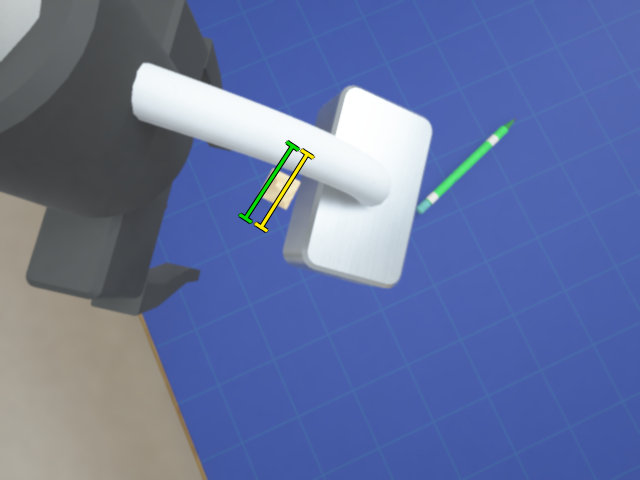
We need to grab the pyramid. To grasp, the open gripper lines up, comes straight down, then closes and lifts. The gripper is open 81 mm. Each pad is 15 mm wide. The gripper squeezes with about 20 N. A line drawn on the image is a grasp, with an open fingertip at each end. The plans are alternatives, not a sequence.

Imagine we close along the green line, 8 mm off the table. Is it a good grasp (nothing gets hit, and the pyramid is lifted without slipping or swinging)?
No

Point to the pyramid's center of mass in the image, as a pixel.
(279, 187)

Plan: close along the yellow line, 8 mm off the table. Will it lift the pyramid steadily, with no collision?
No.
